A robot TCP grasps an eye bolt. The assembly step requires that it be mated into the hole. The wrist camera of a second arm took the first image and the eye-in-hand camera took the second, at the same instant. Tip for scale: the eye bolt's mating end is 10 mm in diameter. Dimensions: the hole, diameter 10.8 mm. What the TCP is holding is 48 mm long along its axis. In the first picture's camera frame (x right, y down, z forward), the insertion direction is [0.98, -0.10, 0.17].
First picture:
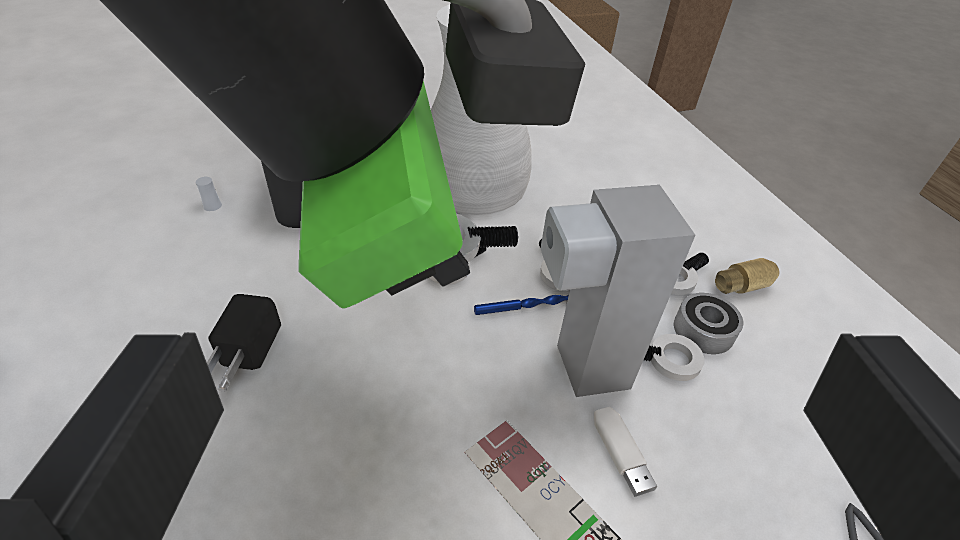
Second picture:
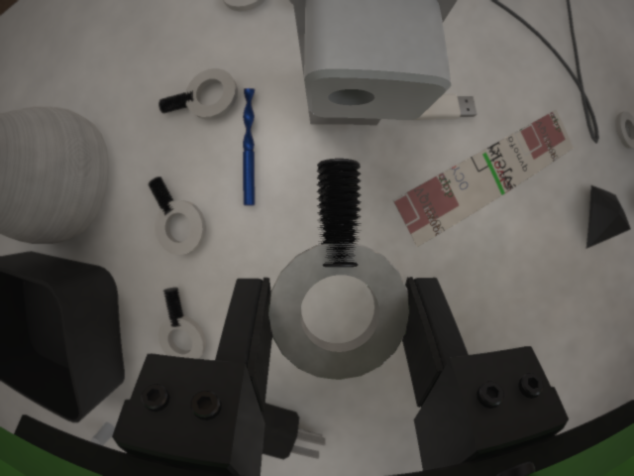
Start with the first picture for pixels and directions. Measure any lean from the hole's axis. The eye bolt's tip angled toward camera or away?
away
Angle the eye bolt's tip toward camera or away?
toward
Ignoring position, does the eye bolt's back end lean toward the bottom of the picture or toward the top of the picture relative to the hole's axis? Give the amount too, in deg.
Up, 4°
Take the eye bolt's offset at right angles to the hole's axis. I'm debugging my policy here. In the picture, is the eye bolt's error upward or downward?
Upward
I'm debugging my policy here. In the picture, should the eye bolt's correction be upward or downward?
Downward
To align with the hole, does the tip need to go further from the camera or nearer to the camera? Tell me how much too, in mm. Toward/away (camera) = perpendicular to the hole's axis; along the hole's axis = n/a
Nearer, 2.4 mm
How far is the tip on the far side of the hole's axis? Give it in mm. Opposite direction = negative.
2.4
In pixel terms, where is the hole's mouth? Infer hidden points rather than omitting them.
[549, 237]
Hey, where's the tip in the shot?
[515, 236]
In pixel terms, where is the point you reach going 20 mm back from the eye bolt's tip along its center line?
[473, 237]
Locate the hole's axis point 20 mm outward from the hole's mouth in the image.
[508, 241]
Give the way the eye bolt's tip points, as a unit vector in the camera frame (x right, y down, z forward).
[0.97, -0.04, 0.24]
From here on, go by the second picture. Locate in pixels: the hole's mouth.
[351, 97]
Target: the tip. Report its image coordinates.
[338, 163]
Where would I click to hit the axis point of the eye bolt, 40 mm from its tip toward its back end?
[338, 341]
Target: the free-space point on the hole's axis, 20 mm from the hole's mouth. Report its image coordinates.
[352, 182]
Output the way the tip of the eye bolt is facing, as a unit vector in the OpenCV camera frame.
[0.00, -1.00, -0.01]
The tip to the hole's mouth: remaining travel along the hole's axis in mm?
15.8 mm
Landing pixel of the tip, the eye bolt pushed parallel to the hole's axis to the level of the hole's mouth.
[337, 97]
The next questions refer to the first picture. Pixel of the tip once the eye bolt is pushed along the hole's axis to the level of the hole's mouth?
[547, 233]
